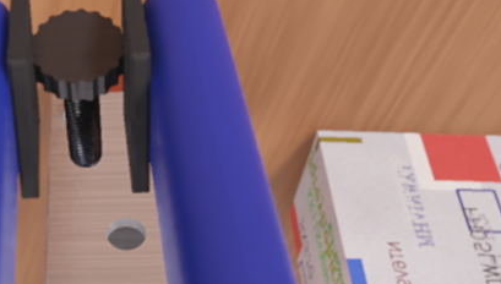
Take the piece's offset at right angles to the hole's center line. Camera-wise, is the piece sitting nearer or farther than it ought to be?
nearer
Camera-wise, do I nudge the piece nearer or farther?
farther
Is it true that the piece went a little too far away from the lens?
No
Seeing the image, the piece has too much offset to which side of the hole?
The left
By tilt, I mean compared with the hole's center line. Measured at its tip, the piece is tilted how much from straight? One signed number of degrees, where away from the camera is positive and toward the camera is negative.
+7°
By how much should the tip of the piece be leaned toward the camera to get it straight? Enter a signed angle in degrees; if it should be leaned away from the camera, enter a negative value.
7°
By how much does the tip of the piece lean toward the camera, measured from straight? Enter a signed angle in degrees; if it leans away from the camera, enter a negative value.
-7°
